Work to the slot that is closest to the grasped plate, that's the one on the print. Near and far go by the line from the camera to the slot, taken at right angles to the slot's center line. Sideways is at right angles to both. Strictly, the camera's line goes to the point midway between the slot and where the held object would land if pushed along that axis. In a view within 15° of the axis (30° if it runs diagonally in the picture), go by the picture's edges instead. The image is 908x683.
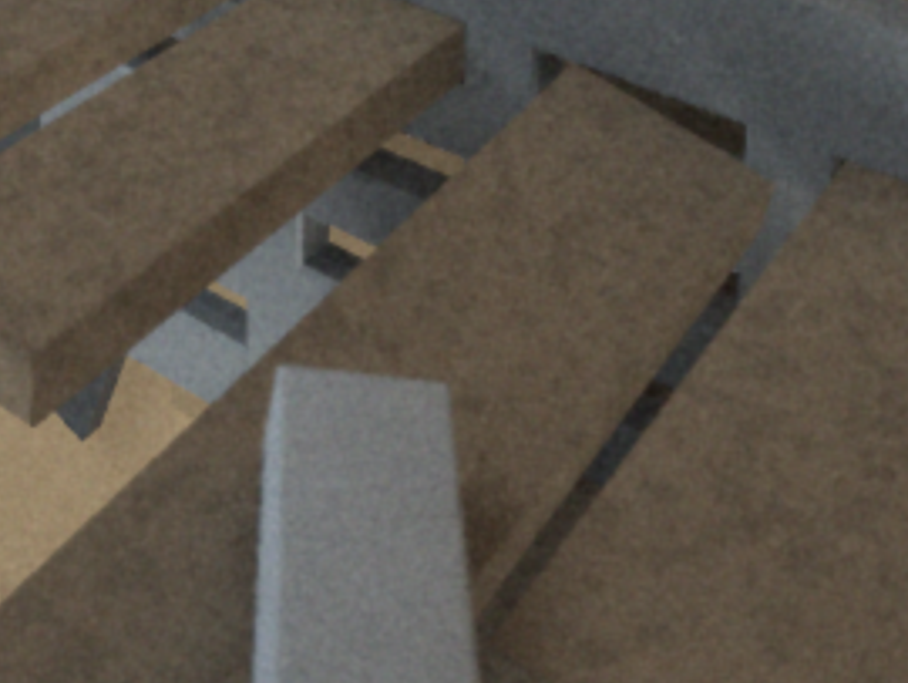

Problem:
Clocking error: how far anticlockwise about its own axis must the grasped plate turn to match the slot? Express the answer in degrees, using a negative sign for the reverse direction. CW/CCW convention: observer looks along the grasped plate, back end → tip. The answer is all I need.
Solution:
13.2

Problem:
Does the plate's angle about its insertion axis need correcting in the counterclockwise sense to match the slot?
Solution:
Yes.

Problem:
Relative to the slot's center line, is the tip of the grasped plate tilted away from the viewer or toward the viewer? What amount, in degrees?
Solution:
toward, 2.0°

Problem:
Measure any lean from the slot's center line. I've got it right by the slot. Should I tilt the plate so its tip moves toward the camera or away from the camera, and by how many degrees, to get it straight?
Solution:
Tip away from the camera, 2.0°

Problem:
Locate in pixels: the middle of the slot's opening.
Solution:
[634, 121]

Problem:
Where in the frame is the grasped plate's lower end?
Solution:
[663, 145]

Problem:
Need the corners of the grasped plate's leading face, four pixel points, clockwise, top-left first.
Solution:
[574, 60], [776, 181], [758, 234], [561, 111]

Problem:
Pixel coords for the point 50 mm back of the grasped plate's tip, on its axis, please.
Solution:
[350, 497]

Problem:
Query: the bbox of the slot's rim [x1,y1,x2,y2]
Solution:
[534, 52, 744, 194]

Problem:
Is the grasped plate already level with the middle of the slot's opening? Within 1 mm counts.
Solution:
yes

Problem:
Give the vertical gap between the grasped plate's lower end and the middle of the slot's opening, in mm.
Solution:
0.3 mm

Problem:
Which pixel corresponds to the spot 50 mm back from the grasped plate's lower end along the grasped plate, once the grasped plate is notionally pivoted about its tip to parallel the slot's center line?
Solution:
[352, 476]

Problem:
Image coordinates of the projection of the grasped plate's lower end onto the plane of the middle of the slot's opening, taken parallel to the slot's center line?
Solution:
[665, 143]
